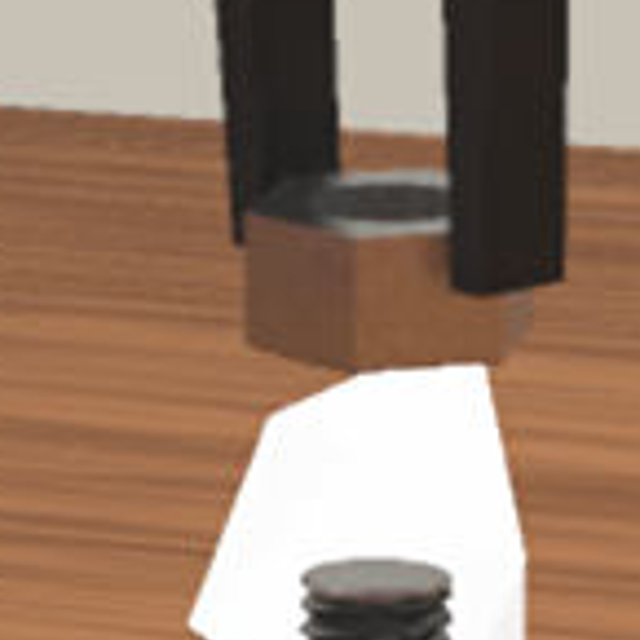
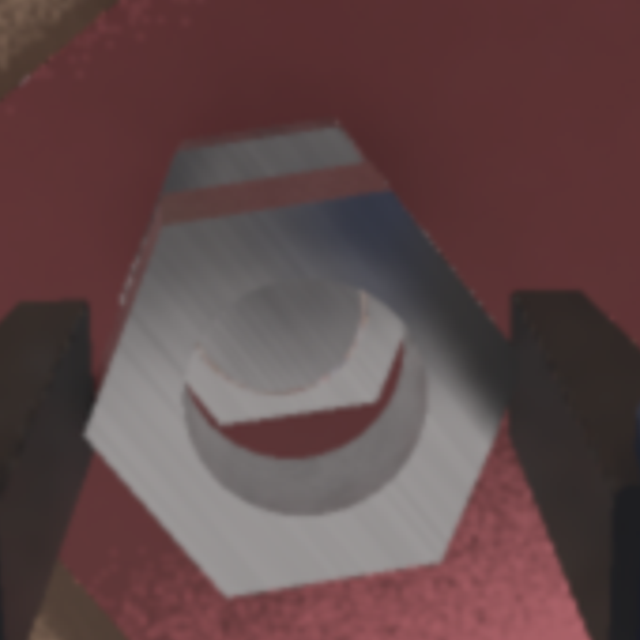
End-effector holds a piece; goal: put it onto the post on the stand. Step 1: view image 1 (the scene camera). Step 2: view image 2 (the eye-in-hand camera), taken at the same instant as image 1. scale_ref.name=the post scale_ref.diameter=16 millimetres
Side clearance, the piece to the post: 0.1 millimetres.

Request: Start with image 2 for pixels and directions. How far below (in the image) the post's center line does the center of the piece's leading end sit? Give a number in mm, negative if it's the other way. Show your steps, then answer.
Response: Leading end at (292, 352), post at (276, 307)
Gap along the axis ≈ 23.6 mm
Pushed straight on, it lands at (292, 301)
Its miss has a component of 5.8 px toward the top of the picture
Scale that way ≈ 11.78 px/mm
Offset = 5.8 / 11.78 = 0.5 mm
So: -0.5
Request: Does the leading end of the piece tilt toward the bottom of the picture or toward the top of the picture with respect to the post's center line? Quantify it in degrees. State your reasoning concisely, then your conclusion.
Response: Leading end at (292, 352)
10 mm back along its center line: (302, 386)
If it were straight, that would be at (292, 379)
The difference has a component of 7.0 px toward the bottom of the picture
At about 14.51 px/mm, that's 7.0 / 14.51 = 0.5 mm
Its tail end leans asin(0.5 / 10) = 3° that way, so its leading end points toward the top of the picture
So: up, 3 deg
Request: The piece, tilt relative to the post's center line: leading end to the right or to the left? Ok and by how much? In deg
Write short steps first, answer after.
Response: Leading end at (292, 352)
10 mm back along its center line: (302, 386)
If it were straight, that would be at (292, 379)
The difference has a component of 9.4 px to the right
At about 14.76 px/mm, that's 9.4 / 14.76 = 0.6 mm
Its tail end leans asin(0.6 / 10) = 3° that way, so its leading end points to the left
So: left, 3 deg
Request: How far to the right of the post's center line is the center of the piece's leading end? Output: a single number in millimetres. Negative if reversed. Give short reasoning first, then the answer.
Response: Leading end at (292, 352), post at (276, 307)
Gap along the axis ≈ 23.6 mm
Pushed straight on, it lands at (292, 301)
Its miss has a component of 16.8 px to the right
Scale that way ≈ 11.86 px/mm
Offset = 16.8 / 11.86 = 1.4 mm
So: 1.4
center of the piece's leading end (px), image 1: (390, 337)
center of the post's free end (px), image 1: (376, 572)
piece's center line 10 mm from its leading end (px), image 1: (391, 238)
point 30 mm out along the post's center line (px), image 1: (378, 271)
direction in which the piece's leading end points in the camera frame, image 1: [-0.01, 0.98, 0.18]
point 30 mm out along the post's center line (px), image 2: (272, 376)
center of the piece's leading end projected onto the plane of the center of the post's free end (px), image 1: (388, 574)
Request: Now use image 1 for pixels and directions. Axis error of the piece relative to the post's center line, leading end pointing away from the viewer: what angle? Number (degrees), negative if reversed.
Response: 5
